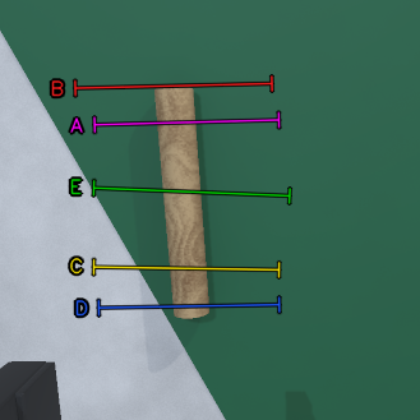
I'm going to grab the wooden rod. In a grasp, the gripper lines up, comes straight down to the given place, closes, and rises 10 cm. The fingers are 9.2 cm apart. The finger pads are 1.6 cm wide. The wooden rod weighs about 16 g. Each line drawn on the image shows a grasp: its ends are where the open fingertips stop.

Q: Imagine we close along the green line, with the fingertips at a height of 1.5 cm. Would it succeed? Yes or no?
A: No
